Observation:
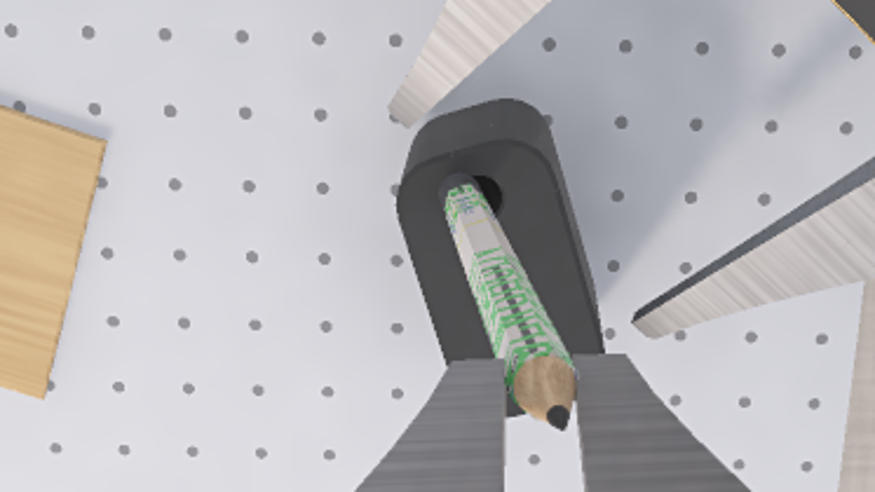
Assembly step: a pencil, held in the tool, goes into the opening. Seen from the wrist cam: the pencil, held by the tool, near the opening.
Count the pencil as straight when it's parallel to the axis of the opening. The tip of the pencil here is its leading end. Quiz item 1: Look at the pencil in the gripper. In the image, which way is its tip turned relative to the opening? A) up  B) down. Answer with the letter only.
B

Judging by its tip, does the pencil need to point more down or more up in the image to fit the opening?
up

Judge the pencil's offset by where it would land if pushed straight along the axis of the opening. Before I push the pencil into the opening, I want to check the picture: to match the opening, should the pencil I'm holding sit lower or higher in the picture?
lower

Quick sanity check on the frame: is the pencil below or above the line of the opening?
Above

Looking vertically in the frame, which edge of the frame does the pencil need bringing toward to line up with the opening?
The bottom edge

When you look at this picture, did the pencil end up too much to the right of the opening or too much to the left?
left

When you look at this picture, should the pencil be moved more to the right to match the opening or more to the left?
right

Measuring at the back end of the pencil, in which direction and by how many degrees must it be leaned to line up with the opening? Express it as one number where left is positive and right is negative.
+6°
